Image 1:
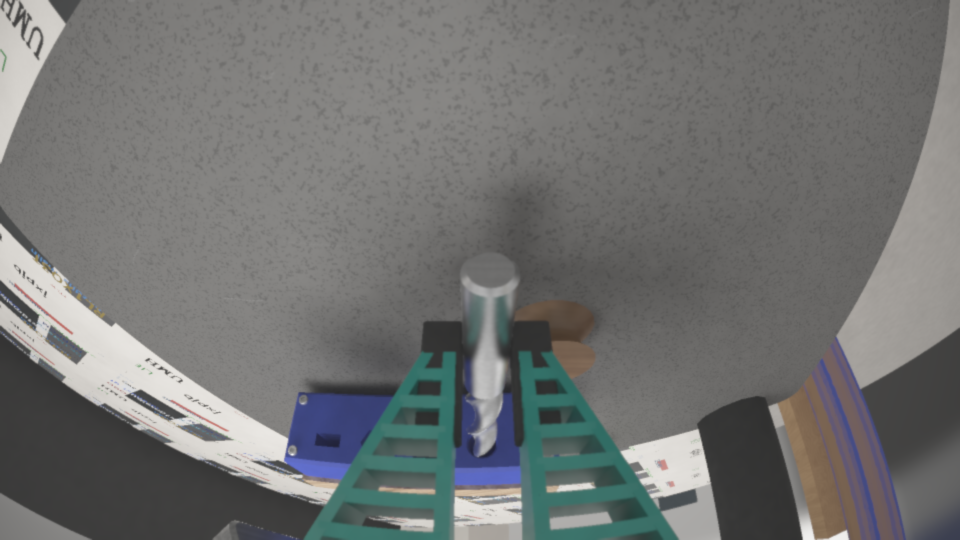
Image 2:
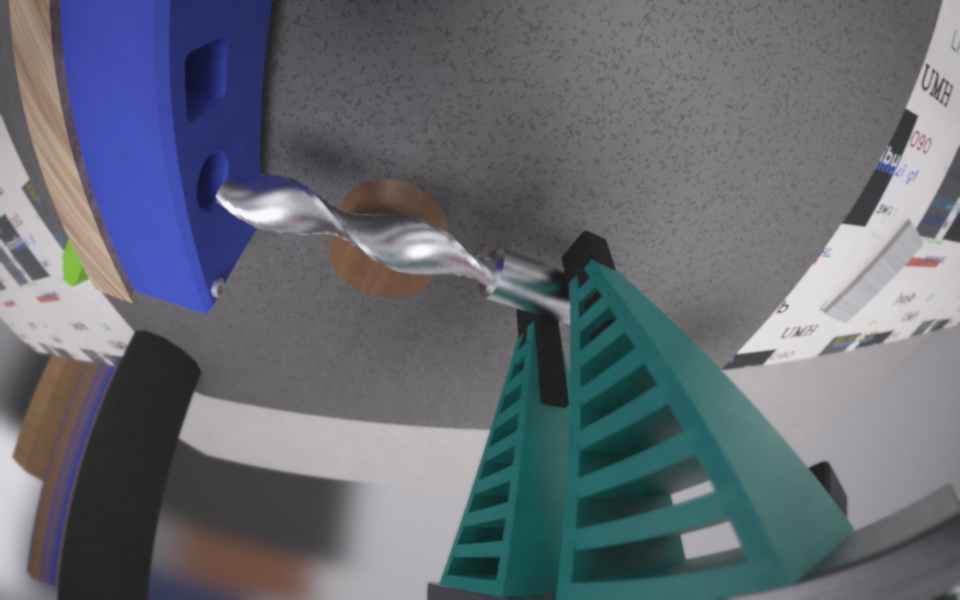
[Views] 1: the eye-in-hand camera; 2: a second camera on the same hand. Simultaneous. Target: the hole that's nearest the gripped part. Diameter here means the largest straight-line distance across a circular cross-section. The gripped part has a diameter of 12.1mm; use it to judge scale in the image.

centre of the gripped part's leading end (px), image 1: (481, 444)
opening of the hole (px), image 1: (482, 444)
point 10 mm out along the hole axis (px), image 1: (480, 437)
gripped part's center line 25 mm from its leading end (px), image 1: (482, 424)
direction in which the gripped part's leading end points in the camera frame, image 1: [0.00, 0.69, 0.72]
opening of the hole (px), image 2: (213, 181)
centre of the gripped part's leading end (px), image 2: (229, 189)
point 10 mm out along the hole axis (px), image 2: (250, 189)
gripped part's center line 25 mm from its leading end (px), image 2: (333, 220)
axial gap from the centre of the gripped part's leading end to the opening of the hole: 5 mm
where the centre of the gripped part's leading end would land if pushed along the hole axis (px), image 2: (209, 185)
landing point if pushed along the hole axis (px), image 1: (481, 447)
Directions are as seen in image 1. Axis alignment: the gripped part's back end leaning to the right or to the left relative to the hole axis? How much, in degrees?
4 degrees right
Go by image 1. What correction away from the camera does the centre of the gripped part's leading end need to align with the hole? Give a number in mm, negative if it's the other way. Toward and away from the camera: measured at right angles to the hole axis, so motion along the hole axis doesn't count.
2
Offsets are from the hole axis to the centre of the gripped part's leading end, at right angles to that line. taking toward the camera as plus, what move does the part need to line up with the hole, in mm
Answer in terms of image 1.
-2 mm
